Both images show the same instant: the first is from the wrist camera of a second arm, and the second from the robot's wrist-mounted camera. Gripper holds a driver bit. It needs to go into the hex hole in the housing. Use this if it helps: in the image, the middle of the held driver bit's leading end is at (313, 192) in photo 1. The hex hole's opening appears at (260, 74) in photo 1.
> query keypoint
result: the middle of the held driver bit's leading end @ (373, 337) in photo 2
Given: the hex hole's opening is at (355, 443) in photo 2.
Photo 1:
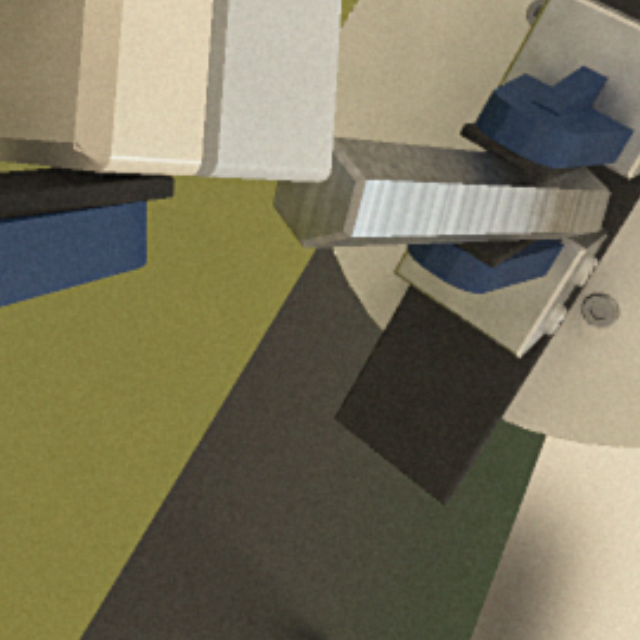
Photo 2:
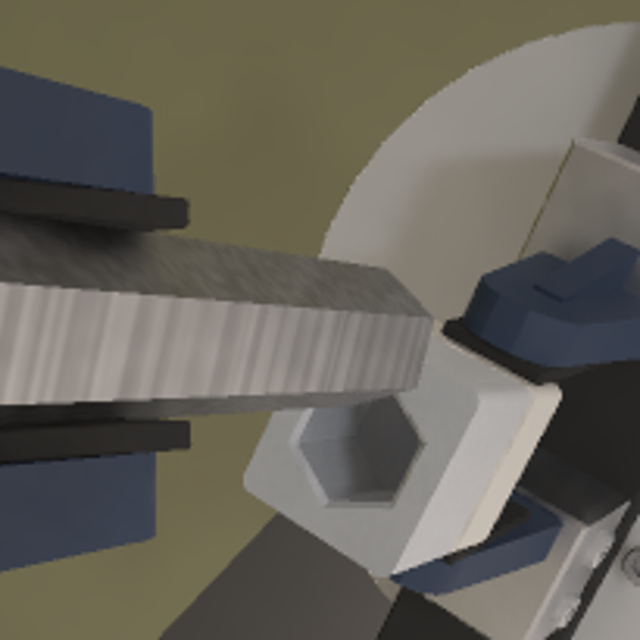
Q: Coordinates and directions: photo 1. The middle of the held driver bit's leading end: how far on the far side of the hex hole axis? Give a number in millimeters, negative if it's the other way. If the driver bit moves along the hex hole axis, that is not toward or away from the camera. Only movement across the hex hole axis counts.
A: -0.8
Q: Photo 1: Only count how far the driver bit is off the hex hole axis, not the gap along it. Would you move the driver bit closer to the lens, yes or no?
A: No
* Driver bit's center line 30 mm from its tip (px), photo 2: (137, 327)
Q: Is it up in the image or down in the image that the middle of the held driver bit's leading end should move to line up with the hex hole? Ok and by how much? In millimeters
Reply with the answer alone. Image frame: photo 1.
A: Up, 9.2 mm
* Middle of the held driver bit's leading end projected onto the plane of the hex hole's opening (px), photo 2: (412, 339)
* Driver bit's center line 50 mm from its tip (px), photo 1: (556, 199)
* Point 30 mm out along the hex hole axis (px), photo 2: (146, 471)
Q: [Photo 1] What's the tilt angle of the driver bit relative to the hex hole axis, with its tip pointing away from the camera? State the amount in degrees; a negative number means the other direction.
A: -1
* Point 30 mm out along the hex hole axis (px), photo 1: (446, 104)
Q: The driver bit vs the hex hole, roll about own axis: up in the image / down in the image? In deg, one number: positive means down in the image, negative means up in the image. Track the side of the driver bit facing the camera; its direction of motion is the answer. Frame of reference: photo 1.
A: 13
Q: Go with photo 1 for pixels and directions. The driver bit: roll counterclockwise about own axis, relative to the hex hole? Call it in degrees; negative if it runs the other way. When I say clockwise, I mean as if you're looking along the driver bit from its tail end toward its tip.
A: 13
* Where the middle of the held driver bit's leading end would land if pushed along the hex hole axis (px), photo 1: (257, 190)
